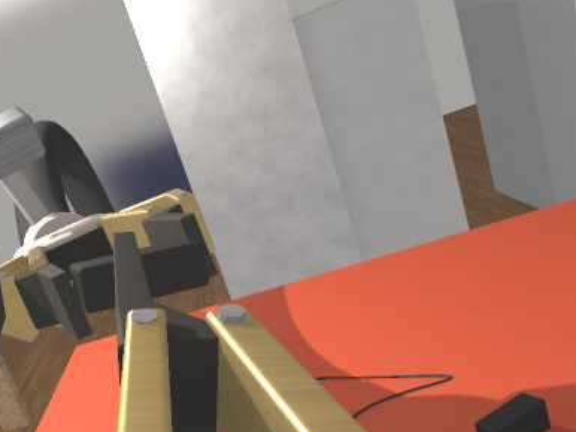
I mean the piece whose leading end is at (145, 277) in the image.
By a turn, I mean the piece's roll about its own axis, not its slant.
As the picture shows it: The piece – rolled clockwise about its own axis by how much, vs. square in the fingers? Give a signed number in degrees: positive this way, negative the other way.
+12
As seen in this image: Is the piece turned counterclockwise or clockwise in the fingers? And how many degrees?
clockwise, 12°
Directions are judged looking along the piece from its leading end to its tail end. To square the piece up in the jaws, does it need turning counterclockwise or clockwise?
counterclockwise
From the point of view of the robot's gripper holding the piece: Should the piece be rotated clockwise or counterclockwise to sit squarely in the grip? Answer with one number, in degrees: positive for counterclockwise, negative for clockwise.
-12
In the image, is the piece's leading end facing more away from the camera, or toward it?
toward
